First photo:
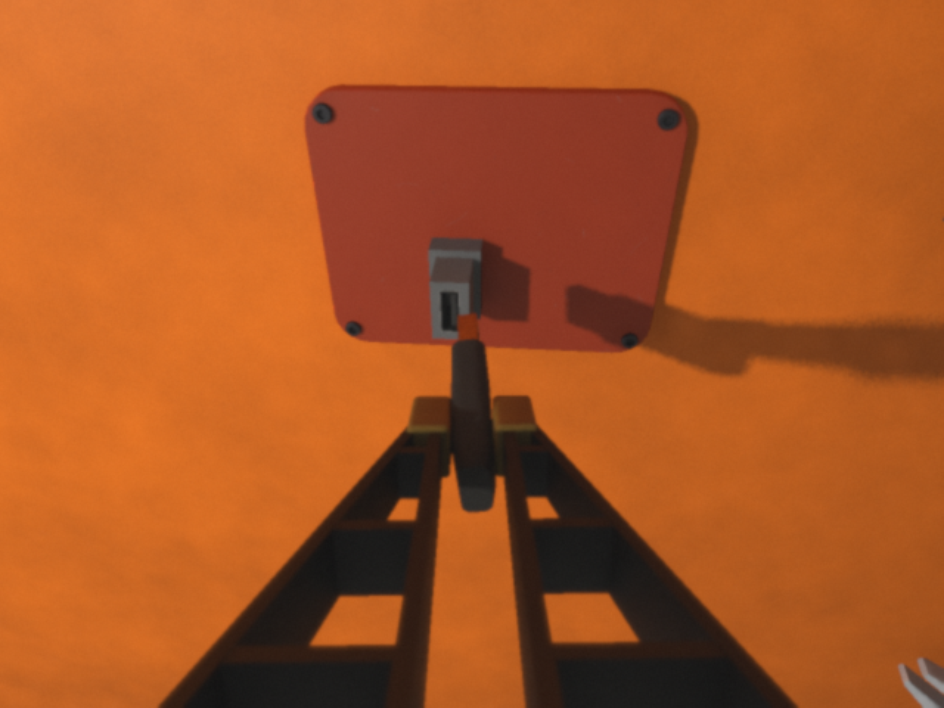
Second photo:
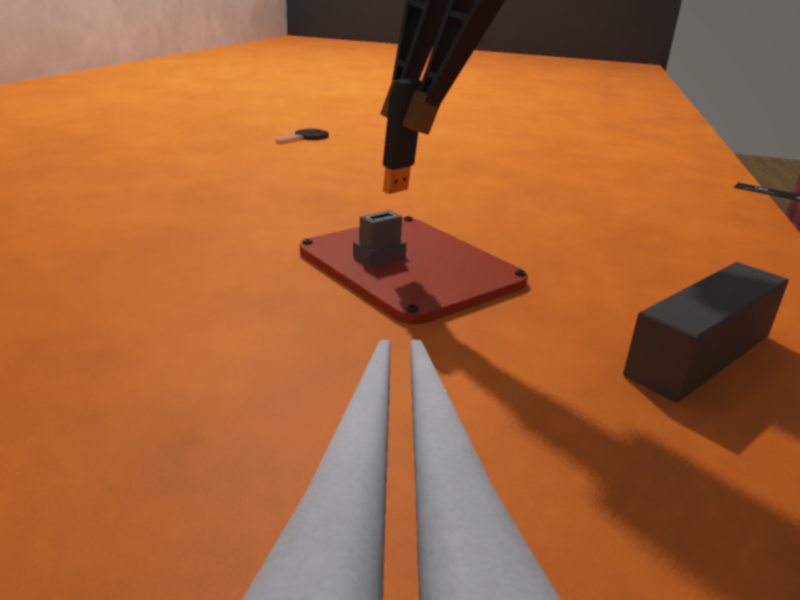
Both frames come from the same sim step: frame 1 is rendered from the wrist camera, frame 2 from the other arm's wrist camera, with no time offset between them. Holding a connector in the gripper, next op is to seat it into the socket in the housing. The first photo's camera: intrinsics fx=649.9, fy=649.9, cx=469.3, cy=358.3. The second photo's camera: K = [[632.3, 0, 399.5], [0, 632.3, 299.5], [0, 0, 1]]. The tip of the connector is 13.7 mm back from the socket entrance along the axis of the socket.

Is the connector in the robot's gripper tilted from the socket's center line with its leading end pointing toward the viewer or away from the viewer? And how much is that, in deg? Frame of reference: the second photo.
5 deg away
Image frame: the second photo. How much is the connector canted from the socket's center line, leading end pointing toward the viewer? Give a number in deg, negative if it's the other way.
-5
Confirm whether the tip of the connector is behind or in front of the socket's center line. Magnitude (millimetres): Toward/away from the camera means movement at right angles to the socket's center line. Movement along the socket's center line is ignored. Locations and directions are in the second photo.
3.3 mm in front
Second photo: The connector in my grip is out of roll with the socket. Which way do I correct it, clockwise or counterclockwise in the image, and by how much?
Clockwise, by 6°.
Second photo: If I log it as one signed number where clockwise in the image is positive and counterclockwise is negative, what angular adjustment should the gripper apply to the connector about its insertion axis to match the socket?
6°
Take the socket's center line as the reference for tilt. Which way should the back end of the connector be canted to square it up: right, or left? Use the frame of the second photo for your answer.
It should be canted left.
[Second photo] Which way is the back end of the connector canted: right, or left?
It's canted right.
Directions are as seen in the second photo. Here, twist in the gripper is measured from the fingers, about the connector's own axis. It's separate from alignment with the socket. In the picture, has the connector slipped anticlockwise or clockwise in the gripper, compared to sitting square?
anticlockwise
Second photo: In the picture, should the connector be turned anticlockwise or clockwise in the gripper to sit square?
clockwise
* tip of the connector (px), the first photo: [469, 334]
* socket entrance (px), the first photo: [449, 311]
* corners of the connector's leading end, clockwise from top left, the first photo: [457, 314], [476, 312], [481, 353], [463, 355]
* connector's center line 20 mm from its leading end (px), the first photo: [471, 388]
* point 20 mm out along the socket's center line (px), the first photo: [440, 358]
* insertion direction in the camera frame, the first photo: [0.09, -0.61, 0.79]
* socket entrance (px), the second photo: [381, 216]
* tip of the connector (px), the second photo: [395, 190]
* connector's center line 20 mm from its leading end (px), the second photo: [400, 147]
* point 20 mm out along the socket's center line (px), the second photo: [382, 174]
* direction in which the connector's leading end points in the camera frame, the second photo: [-0.11, 0.84, 0.53]
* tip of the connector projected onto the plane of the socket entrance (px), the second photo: [394, 219]
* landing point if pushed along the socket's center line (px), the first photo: [474, 303]
